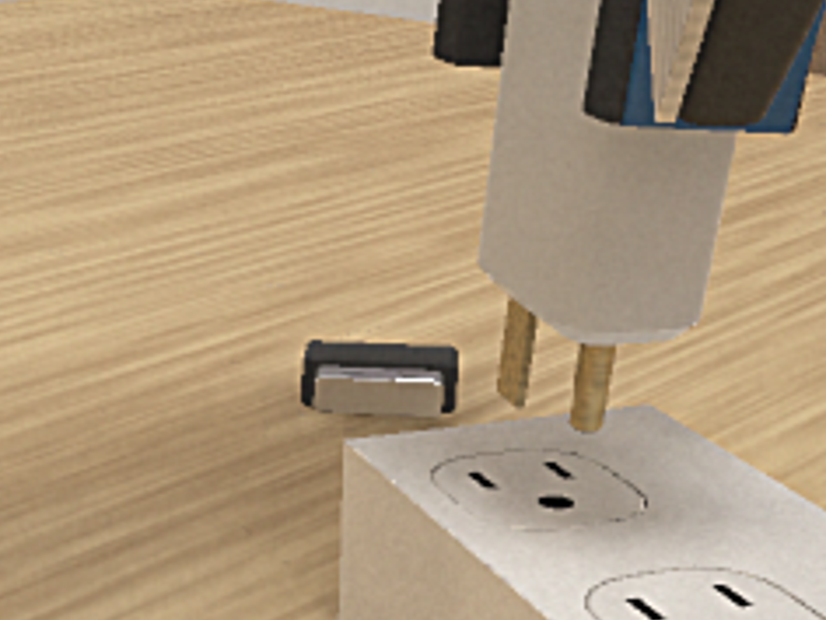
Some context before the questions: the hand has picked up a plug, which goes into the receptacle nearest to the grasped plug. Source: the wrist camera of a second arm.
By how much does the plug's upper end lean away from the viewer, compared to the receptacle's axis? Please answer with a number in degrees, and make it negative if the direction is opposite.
-3
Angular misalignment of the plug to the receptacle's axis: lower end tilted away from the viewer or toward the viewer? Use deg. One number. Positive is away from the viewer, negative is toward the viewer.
3
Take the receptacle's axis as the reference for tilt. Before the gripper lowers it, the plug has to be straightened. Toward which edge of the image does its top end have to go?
Left
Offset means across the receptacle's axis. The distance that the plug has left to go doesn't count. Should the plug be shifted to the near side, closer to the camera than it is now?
Yes
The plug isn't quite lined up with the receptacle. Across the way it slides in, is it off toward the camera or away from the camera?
away
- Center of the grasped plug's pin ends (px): (565, 411)
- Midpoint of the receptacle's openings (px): (536, 487)
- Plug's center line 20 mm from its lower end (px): (587, 274)
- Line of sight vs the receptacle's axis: 69 deg
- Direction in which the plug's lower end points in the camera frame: [-0.08, 0.85, 0.53]
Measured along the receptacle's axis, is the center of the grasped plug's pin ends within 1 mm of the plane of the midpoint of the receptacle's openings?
No
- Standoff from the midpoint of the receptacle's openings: 10.9 mm
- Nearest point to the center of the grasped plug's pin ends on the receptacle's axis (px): (543, 415)
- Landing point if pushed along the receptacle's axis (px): (558, 483)
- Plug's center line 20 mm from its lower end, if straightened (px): (578, 272)
